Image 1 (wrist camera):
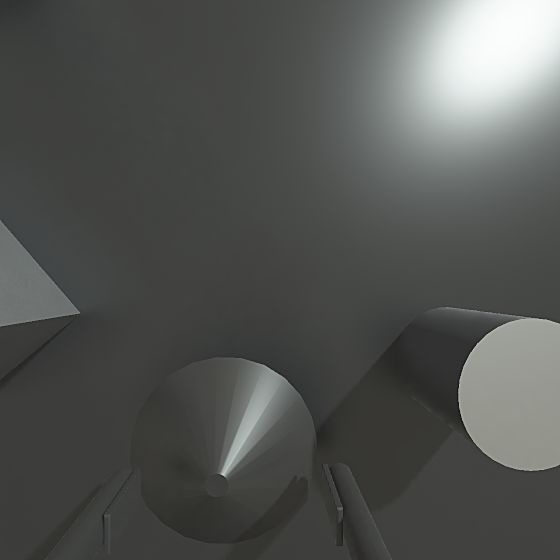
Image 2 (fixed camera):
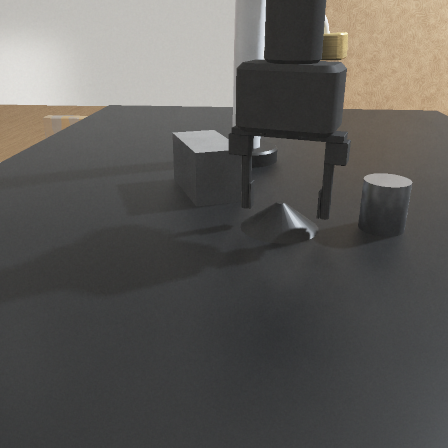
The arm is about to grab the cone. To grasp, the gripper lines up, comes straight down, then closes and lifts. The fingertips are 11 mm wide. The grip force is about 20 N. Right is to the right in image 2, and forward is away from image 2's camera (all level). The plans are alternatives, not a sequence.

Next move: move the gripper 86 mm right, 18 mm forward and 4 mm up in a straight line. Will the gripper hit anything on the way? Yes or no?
Yes

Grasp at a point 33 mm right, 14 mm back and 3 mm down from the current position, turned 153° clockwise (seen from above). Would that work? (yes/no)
no

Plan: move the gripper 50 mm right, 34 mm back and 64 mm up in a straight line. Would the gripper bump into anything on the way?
No

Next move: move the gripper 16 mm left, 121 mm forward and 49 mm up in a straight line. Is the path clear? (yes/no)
no
